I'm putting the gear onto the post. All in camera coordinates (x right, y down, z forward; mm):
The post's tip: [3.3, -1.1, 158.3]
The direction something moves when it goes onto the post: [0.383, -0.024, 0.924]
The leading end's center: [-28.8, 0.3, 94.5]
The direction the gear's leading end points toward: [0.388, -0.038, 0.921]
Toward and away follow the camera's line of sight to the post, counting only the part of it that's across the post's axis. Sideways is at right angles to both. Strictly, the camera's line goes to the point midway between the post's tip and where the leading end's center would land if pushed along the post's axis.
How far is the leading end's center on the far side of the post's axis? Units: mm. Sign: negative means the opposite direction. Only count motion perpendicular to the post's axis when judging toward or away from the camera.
5

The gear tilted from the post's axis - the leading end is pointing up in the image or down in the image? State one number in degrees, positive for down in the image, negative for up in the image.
-0.8

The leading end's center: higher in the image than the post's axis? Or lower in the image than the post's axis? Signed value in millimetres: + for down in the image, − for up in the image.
0
